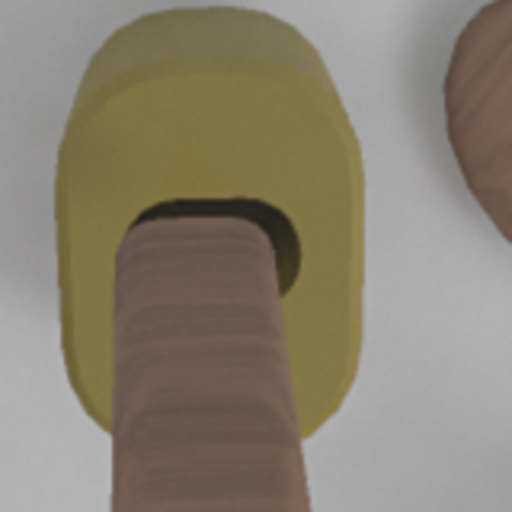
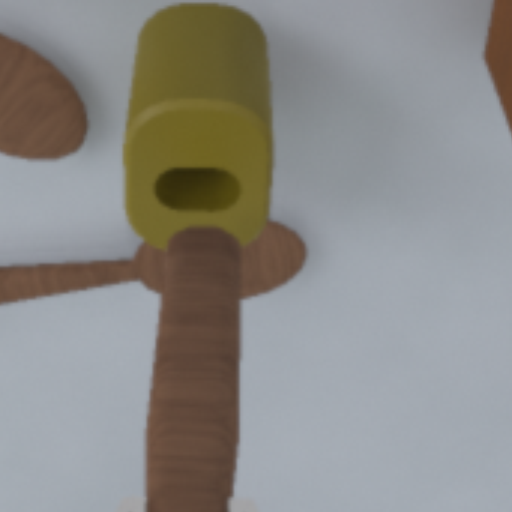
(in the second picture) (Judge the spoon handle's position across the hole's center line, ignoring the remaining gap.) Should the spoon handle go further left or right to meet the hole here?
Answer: left
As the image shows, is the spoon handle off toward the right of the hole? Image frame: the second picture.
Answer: Yes
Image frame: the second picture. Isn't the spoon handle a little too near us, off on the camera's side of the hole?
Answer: No
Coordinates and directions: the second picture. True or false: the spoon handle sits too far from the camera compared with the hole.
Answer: True
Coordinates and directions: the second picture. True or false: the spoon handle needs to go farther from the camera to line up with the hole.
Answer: False
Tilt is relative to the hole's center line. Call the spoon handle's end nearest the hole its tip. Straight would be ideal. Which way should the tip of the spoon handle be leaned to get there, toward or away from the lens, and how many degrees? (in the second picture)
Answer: Toward the lens, 9°
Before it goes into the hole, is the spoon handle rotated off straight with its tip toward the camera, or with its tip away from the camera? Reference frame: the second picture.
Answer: It's rotated with its tip away from the camera.
